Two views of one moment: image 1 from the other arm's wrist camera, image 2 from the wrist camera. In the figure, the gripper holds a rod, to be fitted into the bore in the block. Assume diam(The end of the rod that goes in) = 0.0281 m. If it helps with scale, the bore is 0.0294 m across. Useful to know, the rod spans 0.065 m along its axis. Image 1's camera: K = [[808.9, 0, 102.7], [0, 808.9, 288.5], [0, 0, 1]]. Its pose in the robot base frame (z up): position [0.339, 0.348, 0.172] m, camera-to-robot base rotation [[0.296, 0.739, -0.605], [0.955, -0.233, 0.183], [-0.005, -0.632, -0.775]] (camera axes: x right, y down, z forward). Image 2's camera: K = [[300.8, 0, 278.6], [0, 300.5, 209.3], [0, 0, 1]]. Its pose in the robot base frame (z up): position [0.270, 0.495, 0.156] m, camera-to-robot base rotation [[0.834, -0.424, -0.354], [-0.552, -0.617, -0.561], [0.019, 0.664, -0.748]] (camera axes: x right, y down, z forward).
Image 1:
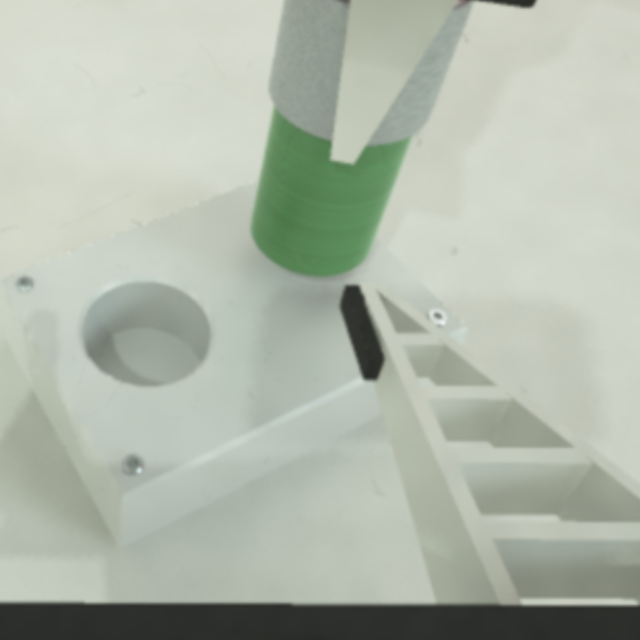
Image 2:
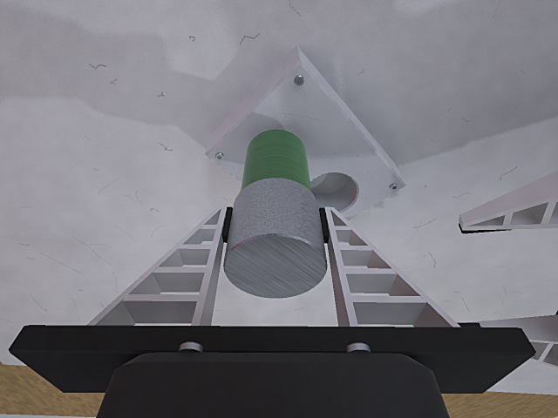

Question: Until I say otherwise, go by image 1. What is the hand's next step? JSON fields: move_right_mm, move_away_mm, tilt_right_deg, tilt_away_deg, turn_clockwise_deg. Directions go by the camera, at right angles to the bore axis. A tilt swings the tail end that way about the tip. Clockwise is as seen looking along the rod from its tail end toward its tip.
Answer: {"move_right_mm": -32.8, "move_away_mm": -29.0, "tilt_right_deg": 0, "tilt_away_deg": -1, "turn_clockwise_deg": 0}
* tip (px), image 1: [310, 230]
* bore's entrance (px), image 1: [146, 328]
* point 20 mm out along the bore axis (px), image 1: [150, 271]
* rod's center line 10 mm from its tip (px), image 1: [319, 199]
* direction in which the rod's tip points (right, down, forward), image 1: [0.00, 0.65, 0.76]
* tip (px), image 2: [276, 157]
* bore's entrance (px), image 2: [331, 195]
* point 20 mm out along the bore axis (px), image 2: [336, 219]
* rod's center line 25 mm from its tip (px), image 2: [276, 190]
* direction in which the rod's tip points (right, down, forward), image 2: [0.00, -0.66, 0.75]
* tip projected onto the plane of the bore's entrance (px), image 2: [276, 146]
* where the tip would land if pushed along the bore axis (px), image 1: [302, 259]
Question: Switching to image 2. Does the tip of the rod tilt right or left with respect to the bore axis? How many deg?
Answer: right, 1°
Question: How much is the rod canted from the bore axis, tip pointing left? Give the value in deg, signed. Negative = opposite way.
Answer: -1
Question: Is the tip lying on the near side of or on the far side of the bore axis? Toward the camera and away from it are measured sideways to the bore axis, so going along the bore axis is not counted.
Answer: near side
